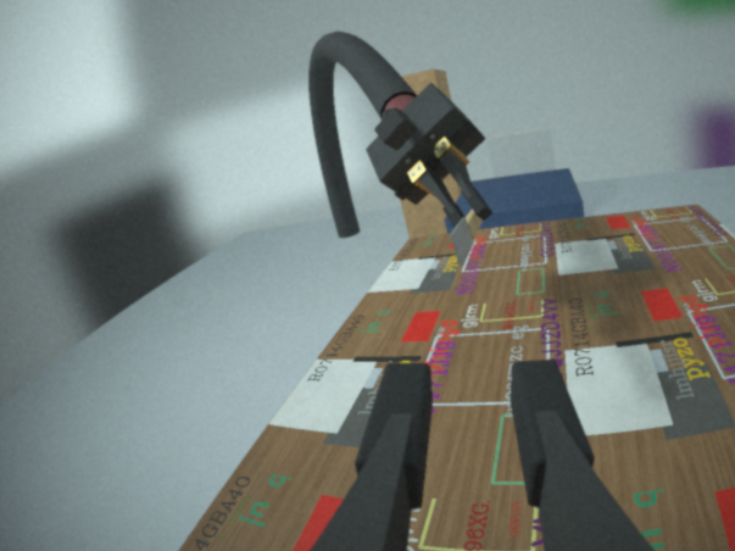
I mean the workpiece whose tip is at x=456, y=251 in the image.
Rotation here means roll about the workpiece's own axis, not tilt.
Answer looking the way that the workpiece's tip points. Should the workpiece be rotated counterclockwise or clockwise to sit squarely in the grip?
Clockwise

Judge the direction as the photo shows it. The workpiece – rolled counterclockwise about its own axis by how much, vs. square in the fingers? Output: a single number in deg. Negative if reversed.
-26
